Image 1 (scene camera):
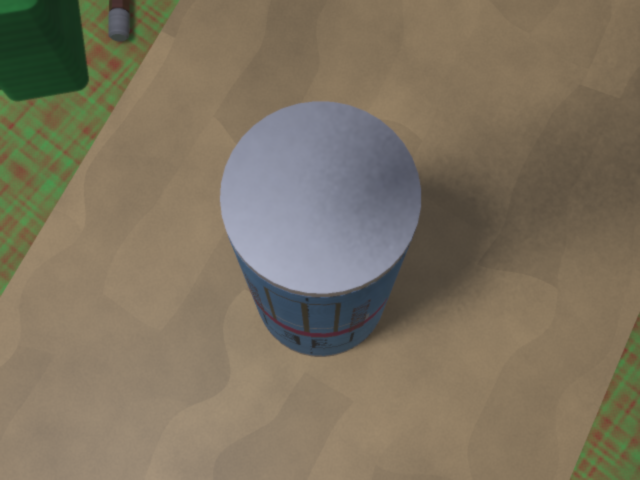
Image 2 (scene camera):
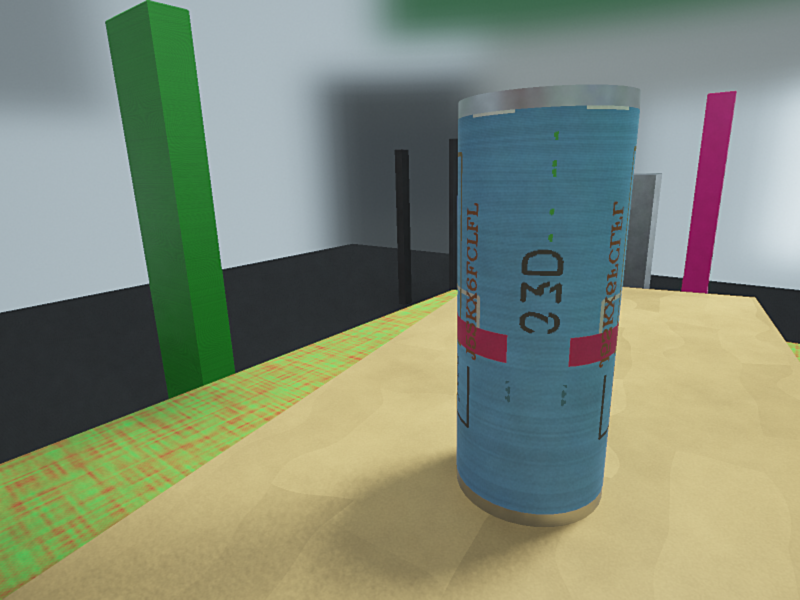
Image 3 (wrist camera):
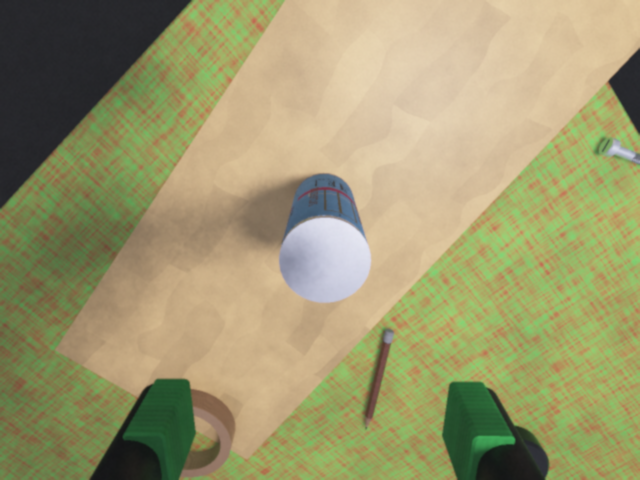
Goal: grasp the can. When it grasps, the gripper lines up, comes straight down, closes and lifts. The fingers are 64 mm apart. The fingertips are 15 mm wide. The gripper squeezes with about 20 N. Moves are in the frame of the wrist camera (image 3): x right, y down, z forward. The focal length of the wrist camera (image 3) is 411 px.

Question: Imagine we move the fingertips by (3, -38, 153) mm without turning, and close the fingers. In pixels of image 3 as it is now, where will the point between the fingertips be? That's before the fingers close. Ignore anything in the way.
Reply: (325, 247)

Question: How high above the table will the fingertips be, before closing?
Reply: 112 mm

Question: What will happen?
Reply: It's held firmly, and lifts cleanly.

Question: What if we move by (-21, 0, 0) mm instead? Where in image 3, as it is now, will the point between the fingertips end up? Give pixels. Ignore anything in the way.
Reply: (235, 408)

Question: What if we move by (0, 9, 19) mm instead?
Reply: (319, 411)
